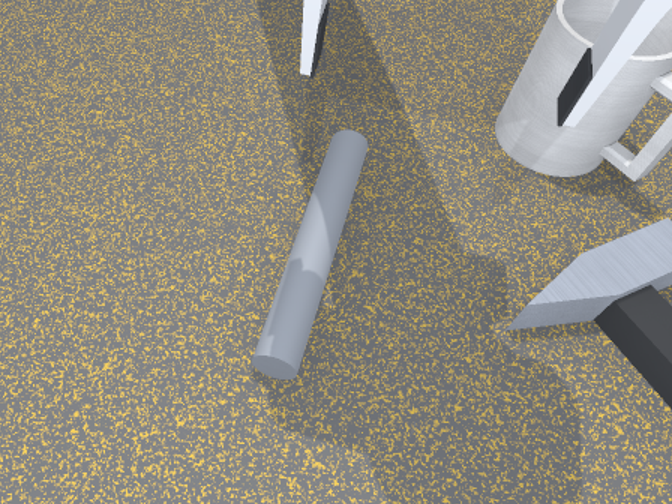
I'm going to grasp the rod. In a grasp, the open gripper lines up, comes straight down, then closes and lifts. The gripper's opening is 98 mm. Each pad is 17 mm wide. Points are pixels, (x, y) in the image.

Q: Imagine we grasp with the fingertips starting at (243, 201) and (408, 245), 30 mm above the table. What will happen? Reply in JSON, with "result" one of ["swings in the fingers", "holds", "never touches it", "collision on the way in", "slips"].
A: {"result": "never touches it"}
